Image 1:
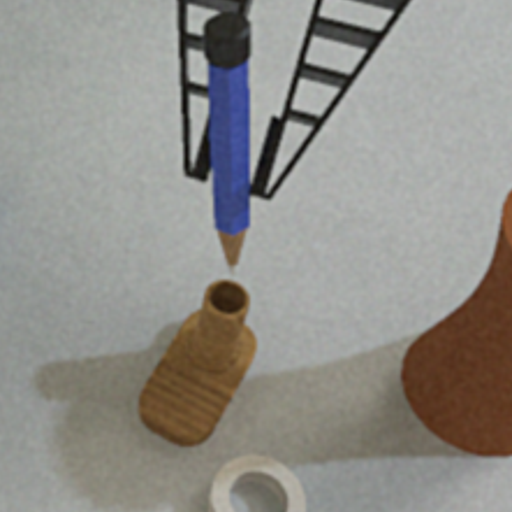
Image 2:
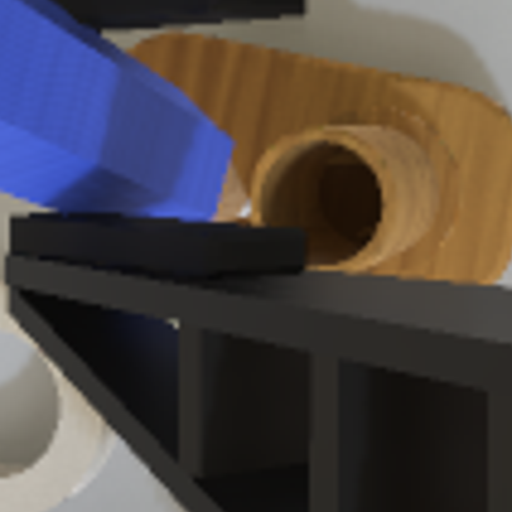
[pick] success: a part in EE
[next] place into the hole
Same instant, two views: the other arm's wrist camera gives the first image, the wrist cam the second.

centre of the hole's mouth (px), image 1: (227, 297)
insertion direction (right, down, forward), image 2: [0.31, -0.01, 0.95]
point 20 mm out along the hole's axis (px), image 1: (238, 258)
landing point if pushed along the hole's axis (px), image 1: (224, 305)
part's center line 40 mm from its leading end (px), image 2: (83, 125)
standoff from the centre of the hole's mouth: 16.0 mm
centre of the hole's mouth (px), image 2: (320, 203)
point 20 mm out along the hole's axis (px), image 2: (268, 214)
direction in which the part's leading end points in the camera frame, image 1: [0.14, 0.66, 0.74]
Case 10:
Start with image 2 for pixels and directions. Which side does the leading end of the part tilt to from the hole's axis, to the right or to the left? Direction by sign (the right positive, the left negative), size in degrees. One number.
0
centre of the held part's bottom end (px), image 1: (232, 274)
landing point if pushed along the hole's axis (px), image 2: (288, 200)
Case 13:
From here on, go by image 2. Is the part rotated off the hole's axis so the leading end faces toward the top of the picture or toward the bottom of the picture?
down
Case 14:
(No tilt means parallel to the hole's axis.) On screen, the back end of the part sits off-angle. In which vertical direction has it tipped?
Up
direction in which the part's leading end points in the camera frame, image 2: [0.31, 0.17, 0.94]
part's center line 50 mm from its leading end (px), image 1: (230, 153)
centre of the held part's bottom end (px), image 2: (244, 209)
